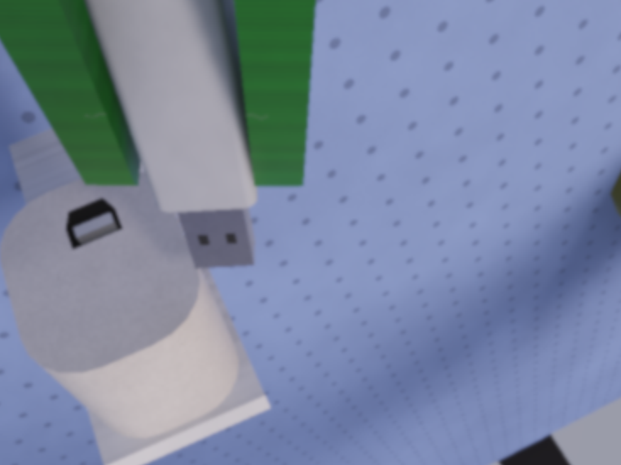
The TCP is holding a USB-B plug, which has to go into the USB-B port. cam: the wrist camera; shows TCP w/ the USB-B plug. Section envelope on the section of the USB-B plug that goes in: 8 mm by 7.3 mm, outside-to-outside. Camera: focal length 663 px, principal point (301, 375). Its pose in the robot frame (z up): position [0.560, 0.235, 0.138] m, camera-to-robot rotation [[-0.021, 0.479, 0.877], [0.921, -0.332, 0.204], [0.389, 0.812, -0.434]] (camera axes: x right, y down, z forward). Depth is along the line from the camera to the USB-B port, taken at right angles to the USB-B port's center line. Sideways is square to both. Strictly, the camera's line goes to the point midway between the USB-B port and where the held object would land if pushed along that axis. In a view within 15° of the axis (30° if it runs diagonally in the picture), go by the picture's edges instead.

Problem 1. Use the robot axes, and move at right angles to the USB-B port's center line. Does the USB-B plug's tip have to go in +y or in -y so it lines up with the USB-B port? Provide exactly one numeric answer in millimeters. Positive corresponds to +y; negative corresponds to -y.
-17.2
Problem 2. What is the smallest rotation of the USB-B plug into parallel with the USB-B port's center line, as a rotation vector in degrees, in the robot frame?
[-1, 4, 5]
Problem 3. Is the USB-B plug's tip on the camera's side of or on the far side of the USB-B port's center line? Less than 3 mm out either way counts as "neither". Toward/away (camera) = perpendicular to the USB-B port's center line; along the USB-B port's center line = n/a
camera's side
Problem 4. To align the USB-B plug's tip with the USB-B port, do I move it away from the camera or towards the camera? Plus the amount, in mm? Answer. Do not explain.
22.6 mm away
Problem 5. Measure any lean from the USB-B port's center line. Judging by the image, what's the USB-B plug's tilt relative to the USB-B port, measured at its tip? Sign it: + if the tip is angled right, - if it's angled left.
-5°
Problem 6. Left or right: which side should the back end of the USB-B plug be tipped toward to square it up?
Left
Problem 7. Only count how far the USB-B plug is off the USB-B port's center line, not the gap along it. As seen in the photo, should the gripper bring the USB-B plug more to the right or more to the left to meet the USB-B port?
It should bring it more to the left.
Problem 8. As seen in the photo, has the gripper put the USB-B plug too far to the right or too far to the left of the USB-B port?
It has put it too far to the right.
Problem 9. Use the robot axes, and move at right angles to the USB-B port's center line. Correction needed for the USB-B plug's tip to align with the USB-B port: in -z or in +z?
-z
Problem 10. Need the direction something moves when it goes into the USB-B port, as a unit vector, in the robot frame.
[0.99, 0.16, 0.00]
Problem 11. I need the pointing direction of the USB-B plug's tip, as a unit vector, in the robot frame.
[1.00, 0.07, 0.07]
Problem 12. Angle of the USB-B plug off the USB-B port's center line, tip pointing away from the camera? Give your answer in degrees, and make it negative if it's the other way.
-4
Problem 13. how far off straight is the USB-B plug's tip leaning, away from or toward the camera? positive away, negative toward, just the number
-4°
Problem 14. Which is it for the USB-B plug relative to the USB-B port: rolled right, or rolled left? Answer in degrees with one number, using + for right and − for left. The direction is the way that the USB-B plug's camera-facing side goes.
-22
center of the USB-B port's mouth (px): (91, 221)
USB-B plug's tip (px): (226, 247)
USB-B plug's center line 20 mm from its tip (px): (196, 126)
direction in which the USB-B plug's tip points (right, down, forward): [0.07, 0.51, 0.86]
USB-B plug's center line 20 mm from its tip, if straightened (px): (185, 140)
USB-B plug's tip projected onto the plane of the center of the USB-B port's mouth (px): (238, 278)
